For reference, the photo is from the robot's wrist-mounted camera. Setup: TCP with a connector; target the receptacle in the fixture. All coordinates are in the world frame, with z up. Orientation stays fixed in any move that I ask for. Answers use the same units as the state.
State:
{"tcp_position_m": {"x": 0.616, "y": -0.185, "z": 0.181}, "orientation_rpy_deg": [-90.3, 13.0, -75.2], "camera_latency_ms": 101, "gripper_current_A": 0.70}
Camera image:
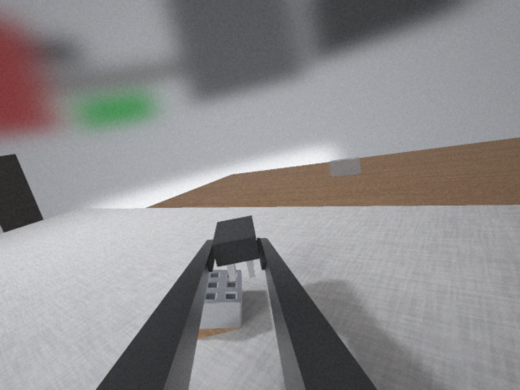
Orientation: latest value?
[-90.3, 13.0, -75.2]
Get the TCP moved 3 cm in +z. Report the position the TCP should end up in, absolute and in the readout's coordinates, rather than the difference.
{"x": 0.616, "y": -0.185, "z": 0.211}
